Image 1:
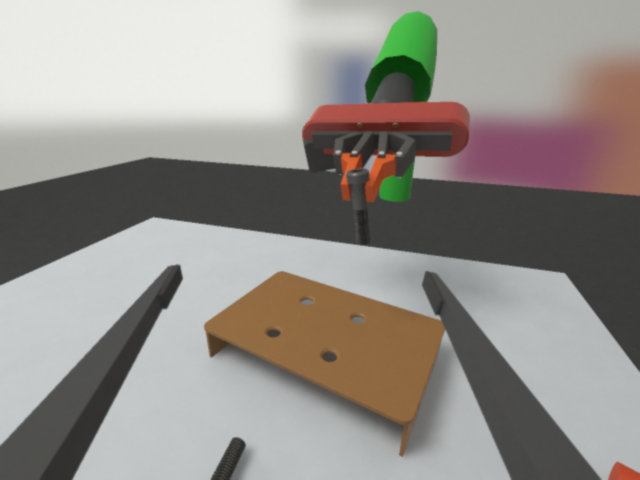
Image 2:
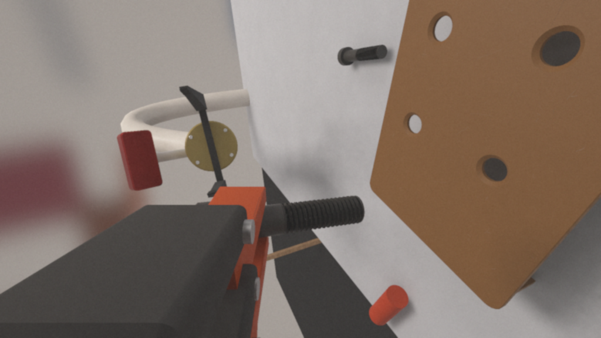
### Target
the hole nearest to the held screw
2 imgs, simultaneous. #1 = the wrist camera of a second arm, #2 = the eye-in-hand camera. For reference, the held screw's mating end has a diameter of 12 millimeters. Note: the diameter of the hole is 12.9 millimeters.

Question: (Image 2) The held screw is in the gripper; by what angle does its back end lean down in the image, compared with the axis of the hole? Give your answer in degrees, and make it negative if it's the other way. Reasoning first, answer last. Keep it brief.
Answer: Tip at [357, 209]
30 mm back along its center line: [289, 217]
If it were straight, that would be at [291, 229]
The difference has a component of 11.3 px up in the image
At about 2.63 px/mm, that's 11.3 / 2.63 = 4.3 mm
Its back end leans asin(4.3 / 30) = 8° that way, so its tip points down in the image
Final answer: -8
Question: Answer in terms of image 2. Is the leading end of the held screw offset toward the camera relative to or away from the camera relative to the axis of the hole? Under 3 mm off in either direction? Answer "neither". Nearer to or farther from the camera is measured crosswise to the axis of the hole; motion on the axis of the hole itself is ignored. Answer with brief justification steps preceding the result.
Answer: Image 2: tip at [357, 209], hole at [491, 170]
Image 1: tip at [363, 243], hole at [358, 317]
Let g be the gap along the axis, d the offset away from image 2's camera, and s the offset downward in image 2
s ≈ -1.2 mm
In image 2 it looks 49.0 mm out along the axis: 0.59 g + 0.81 d = 49.0
In image 1 it looks 63.9 mm out along the axis: 0.8 g - 0.52 d + 0.29 s = 63.9
Solving: g = 81.2 mm, d = 1.4 mm
Final answer: neither
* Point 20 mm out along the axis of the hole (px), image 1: [359, 300]
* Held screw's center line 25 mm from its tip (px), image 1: [361, 216]
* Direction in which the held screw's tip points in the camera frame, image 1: [0.13, 0.90, 0.42]
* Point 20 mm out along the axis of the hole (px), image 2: [464, 179]
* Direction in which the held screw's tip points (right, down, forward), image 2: [0.94, -0.06, 0.33]
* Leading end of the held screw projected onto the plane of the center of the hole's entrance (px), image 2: [488, 169]
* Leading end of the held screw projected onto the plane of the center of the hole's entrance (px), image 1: [357, 318]
